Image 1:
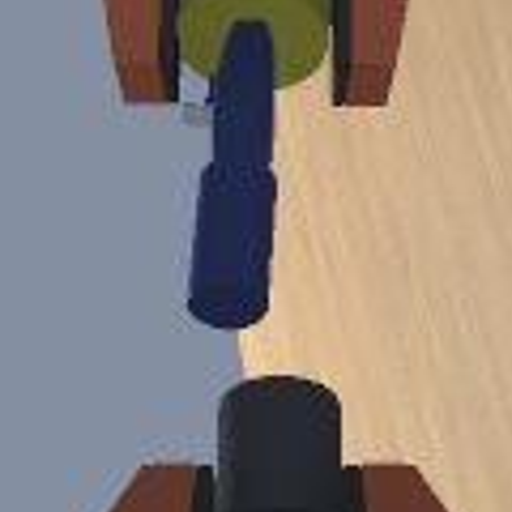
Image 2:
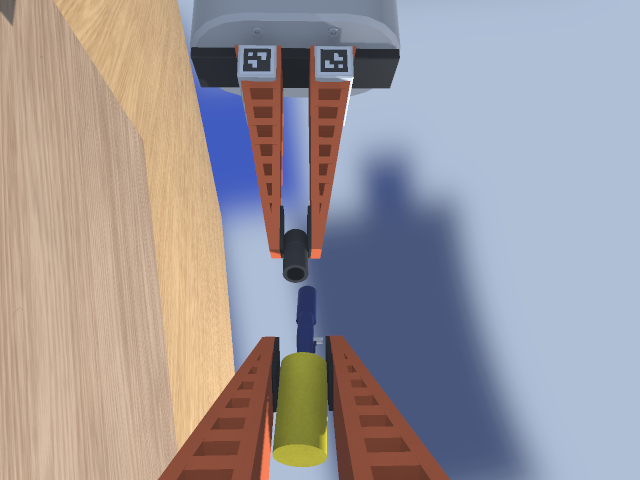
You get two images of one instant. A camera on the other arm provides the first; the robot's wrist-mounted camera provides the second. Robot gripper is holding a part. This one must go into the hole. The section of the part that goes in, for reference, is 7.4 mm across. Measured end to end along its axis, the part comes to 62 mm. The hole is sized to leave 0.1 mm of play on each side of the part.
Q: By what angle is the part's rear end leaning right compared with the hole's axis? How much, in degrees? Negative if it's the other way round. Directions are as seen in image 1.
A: +3

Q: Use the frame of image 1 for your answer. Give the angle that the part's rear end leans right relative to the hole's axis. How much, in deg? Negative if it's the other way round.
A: +3
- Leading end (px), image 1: [226, 307]
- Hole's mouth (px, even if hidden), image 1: [279, 408]
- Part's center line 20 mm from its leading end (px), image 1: [242, 136]
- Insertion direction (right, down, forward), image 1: [0.00, 0.76, -0.66]
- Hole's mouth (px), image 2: [295, 274]
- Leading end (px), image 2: [307, 291]
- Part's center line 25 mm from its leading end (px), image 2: [305, 346]
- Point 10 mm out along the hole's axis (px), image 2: [295, 292]
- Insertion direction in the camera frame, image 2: [-0.02, -0.66, 0.75]
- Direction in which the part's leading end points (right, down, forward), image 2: [0.04, -0.66, 0.75]
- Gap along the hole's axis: 10 mm
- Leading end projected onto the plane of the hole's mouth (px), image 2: [307, 273]
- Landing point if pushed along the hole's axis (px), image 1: [224, 404]
